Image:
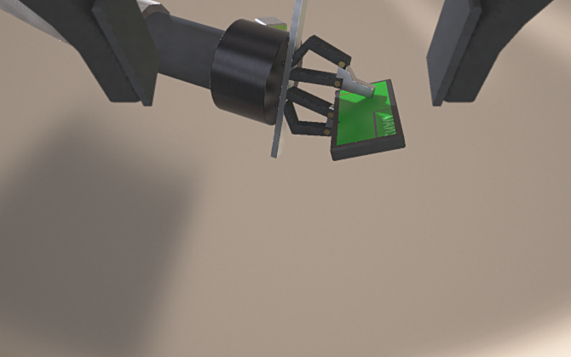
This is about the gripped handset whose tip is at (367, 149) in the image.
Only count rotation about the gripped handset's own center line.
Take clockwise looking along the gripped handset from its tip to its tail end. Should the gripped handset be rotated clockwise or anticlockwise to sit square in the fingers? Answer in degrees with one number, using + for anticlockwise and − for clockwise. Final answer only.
-24.4
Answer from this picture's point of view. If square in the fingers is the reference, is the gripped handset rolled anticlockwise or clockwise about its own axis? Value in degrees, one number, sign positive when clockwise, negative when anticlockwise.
-24.4
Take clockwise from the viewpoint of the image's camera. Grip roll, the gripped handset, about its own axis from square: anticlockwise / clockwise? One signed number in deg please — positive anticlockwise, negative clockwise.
24.4
